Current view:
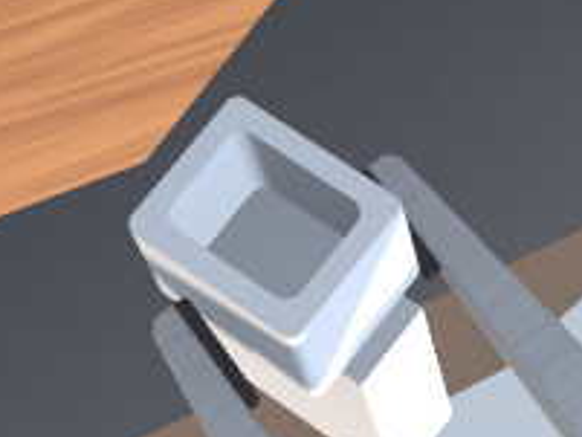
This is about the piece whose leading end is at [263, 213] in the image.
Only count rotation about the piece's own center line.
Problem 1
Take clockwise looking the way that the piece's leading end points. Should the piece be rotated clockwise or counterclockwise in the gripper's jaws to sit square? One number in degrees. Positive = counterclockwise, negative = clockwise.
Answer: 17
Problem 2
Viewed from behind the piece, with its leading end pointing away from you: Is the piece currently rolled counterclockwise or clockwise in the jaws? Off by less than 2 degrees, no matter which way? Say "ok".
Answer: clockwise
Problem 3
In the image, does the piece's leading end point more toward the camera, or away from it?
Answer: toward
